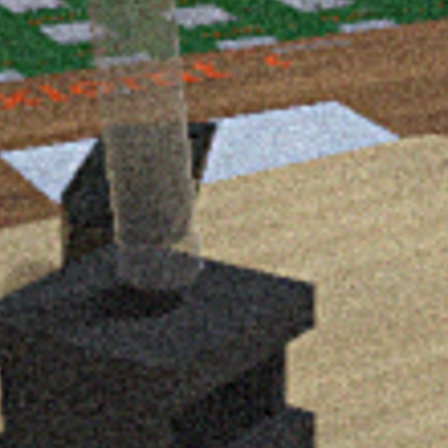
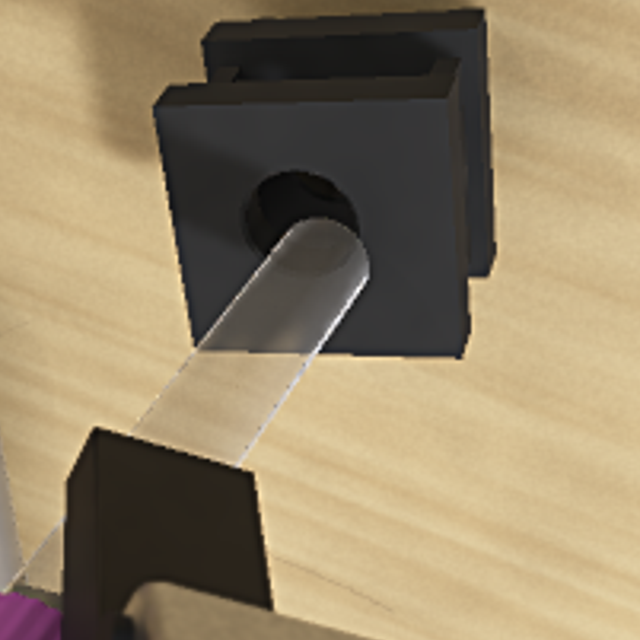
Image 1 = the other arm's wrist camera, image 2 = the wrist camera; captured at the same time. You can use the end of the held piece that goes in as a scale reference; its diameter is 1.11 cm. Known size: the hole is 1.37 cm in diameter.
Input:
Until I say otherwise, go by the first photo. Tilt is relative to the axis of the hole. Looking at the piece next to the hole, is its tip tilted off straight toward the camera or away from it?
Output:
Its tip is tilted off away from the camera.
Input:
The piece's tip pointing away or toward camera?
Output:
away
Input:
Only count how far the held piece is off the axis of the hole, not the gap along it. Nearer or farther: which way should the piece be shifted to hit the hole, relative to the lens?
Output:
Nearer
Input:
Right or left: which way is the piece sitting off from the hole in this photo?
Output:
right
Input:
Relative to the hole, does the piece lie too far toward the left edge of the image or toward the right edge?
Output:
It lies too far toward the right edge.
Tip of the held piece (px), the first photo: (161, 274)
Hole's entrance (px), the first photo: (129, 299)
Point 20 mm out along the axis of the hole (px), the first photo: (125, 161)
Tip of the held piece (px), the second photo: (327, 256)
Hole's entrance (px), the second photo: (298, 224)
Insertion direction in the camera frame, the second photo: [0.33, -0.60, 0.73]
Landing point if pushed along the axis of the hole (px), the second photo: (333, 244)
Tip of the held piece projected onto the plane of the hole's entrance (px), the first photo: (162, 294)
